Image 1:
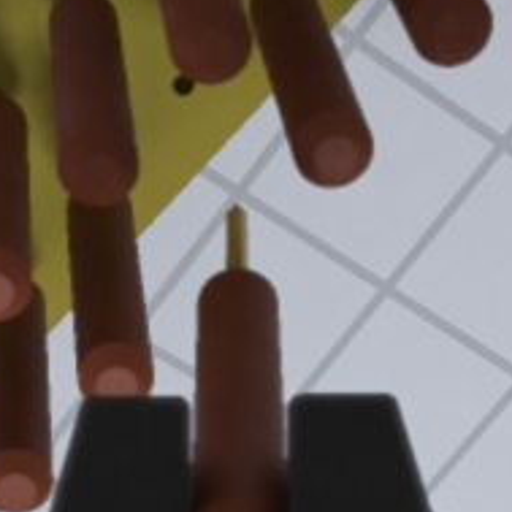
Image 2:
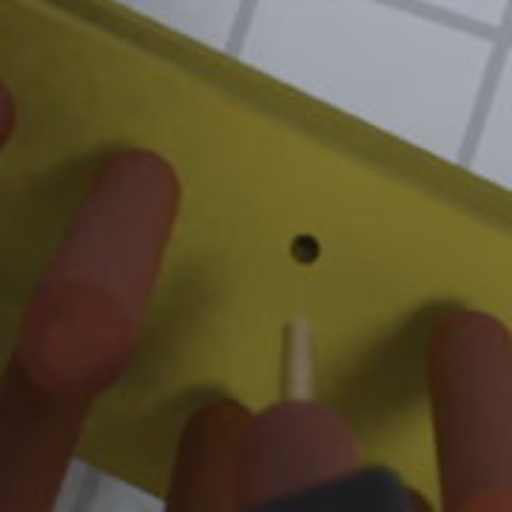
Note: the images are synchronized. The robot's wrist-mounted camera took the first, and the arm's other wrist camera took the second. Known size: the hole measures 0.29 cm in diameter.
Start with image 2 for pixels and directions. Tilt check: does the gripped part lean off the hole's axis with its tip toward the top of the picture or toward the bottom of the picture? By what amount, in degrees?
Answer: 5 degrees up
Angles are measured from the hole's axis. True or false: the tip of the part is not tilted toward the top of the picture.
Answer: False
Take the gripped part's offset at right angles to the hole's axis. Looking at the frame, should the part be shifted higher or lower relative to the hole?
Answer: Lower
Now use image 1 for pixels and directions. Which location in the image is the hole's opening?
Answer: (183, 85)
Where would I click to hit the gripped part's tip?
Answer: (236, 204)
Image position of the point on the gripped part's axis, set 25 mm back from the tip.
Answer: (237, 298)
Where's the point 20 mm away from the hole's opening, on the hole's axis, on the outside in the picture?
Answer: (195, 143)
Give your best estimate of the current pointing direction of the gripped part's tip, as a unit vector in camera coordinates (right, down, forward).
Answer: [-0.01, -0.54, 0.84]
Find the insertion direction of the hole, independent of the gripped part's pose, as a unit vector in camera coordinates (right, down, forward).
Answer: [-0.10, -0.54, 0.84]
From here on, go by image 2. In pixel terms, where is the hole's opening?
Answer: (305, 249)
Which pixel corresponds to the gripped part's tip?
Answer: (297, 315)
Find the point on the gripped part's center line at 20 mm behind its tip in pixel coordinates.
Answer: (296, 420)
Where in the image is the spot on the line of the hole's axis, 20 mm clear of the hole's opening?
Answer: (300, 307)
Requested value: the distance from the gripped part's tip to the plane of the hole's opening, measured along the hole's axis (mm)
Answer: 36
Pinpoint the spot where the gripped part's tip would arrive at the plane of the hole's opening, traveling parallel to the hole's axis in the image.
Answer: (306, 210)
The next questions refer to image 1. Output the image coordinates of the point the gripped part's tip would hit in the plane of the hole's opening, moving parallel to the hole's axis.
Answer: (210, 93)
